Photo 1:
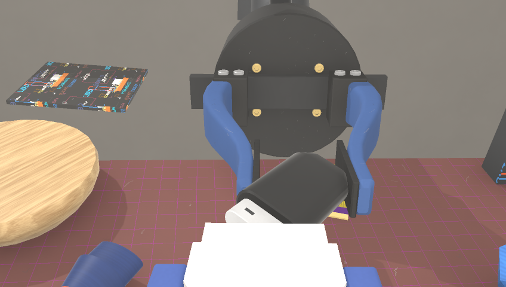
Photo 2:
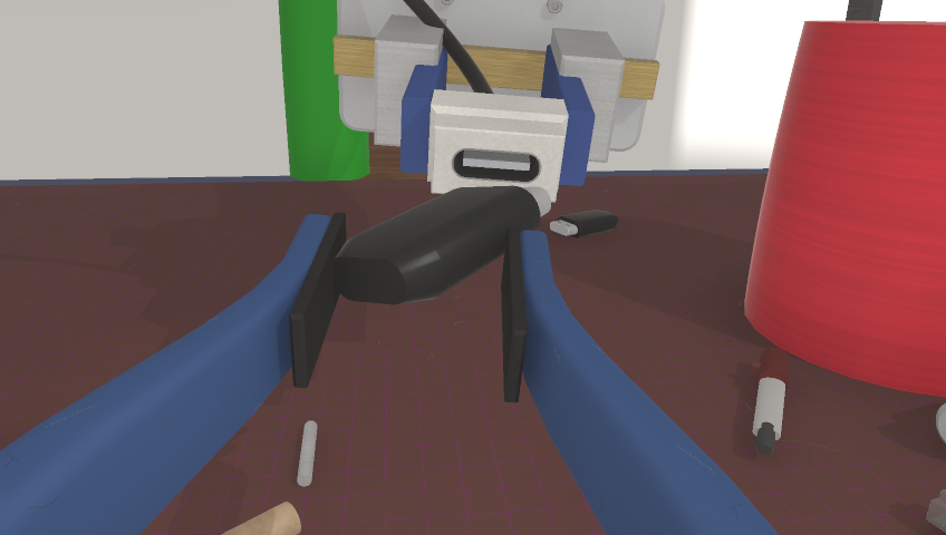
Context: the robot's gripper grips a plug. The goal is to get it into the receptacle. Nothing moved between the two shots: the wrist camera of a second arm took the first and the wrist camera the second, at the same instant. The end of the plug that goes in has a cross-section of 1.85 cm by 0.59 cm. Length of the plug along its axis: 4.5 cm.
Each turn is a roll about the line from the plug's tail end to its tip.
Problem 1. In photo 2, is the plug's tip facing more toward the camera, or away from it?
away
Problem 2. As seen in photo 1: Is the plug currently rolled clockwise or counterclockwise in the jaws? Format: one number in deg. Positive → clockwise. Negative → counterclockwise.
+18
